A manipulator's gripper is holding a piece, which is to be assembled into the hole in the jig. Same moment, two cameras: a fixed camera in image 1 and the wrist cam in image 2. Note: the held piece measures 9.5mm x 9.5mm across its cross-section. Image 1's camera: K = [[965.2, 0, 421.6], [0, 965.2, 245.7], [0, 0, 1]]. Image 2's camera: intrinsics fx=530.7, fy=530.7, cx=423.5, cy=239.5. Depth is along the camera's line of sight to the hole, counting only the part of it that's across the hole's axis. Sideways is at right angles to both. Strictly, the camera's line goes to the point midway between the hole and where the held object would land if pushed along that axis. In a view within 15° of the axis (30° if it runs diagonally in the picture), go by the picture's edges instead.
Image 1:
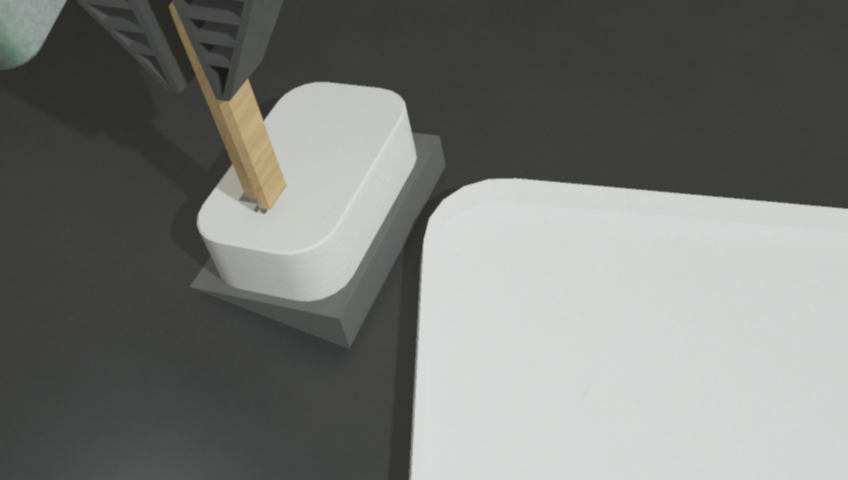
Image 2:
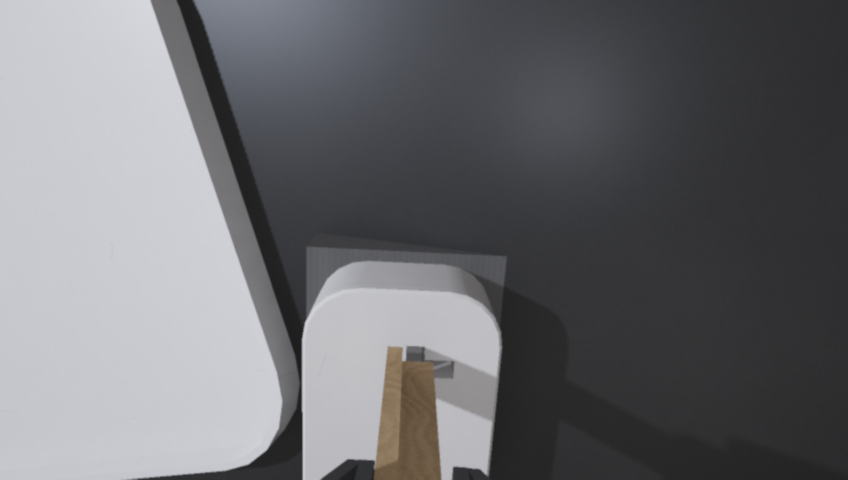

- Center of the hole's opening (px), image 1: (257, 198)
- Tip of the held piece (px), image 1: (264, 196)
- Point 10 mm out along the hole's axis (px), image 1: (247, 171)
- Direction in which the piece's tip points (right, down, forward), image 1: [0.16, 0.68, 0.71]
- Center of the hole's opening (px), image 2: (429, 369)
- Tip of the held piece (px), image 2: (409, 366)
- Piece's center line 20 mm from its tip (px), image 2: (408, 424)
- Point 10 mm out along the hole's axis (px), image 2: (431, 394)
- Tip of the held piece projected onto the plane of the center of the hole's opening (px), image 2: (409, 359)
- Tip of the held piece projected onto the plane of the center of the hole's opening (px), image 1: (267, 205)
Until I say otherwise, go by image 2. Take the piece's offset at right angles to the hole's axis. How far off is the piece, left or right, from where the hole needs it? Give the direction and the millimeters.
4.2 mm left
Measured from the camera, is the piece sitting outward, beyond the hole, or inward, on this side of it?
Inward
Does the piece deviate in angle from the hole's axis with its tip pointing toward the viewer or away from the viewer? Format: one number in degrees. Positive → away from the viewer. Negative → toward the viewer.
0
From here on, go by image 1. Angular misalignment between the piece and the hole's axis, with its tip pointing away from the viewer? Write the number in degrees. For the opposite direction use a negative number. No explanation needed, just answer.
0
